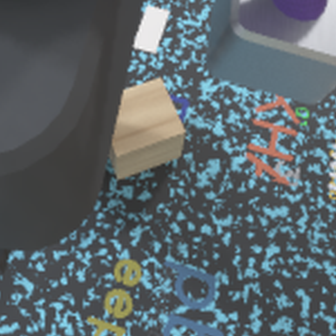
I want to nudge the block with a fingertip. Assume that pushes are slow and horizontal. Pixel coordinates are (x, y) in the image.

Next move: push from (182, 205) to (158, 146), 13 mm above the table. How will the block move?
It slides, and turns counterclockwise by about 15° (seen from above).

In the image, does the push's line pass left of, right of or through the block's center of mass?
Right of it

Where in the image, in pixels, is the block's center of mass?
(139, 129)

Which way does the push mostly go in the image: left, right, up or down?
up
